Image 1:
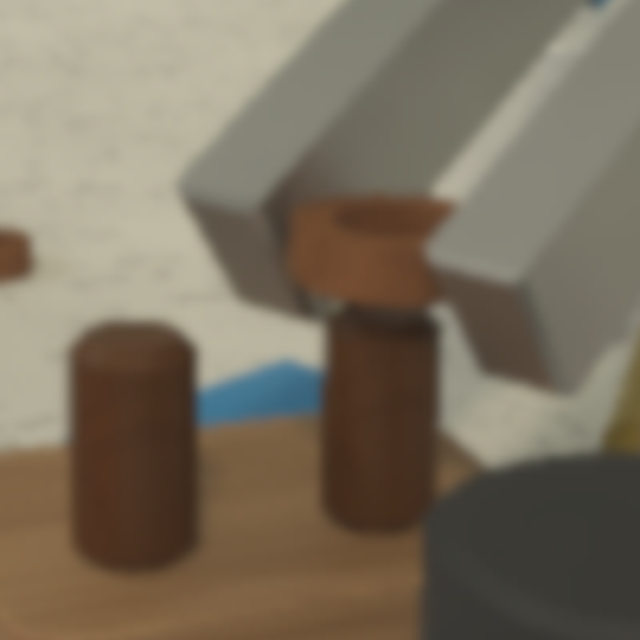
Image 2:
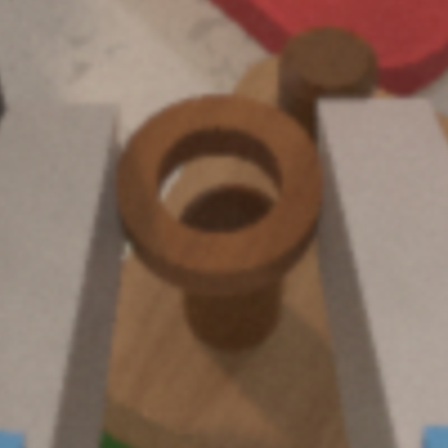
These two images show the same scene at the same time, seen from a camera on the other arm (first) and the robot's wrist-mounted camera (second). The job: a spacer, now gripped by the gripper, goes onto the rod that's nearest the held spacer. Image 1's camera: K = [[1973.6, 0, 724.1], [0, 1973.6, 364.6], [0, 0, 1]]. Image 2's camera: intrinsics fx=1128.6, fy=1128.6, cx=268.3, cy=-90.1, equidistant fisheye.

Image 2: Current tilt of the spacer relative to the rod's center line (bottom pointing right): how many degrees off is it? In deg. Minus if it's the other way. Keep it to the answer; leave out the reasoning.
0.0
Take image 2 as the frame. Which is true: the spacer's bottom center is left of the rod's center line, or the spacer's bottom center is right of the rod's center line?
Left
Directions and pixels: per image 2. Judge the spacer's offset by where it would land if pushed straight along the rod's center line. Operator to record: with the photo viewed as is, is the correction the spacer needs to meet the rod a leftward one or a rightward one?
Rightward
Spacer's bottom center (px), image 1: [395, 275]
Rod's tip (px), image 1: [383, 309]
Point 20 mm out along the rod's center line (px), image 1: [387, 148]
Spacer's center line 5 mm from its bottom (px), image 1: [396, 236]
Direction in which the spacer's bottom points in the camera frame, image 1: [-0.08, 0.94, 0.33]
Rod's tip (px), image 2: [232, 224]
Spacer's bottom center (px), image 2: [219, 206]
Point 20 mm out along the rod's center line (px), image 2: [233, 140]
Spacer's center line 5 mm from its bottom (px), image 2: [219, 186]
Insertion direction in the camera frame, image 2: [-0.03, 0.70, 0.71]
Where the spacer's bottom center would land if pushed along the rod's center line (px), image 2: [219, 224]
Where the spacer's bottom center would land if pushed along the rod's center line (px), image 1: [394, 312]
